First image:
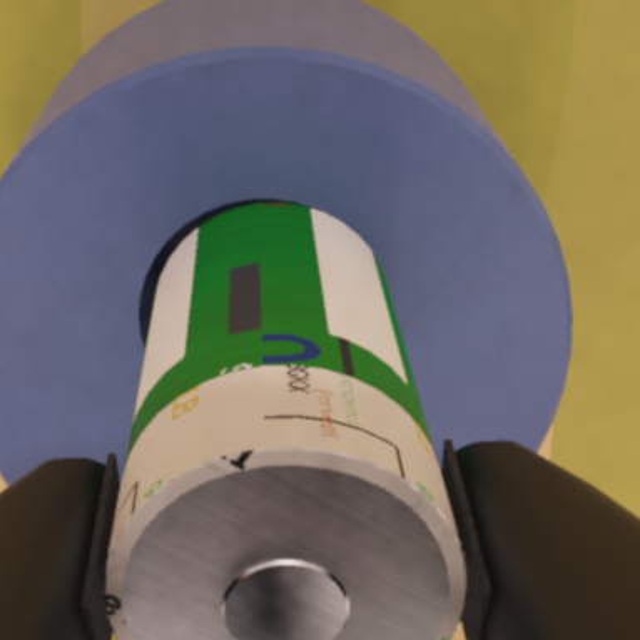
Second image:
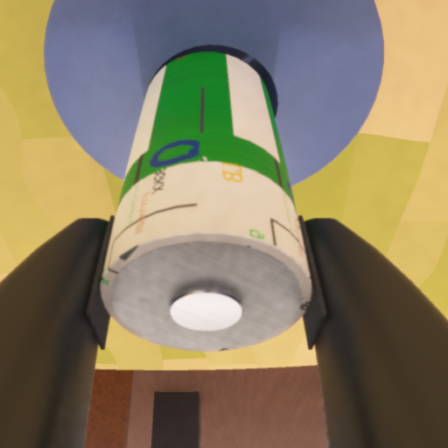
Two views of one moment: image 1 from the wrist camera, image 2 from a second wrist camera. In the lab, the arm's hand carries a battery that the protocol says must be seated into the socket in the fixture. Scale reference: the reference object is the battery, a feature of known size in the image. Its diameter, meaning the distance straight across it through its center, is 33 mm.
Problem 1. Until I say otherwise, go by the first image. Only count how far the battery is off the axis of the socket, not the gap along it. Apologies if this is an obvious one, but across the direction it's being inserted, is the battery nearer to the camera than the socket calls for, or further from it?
nearer

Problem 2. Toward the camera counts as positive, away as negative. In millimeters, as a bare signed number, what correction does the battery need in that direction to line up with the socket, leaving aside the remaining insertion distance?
-0.6

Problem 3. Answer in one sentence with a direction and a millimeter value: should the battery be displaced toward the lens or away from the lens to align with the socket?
It should be displaced 0.6 mm away from the lens.

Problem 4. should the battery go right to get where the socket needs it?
no

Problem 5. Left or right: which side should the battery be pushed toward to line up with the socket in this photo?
left
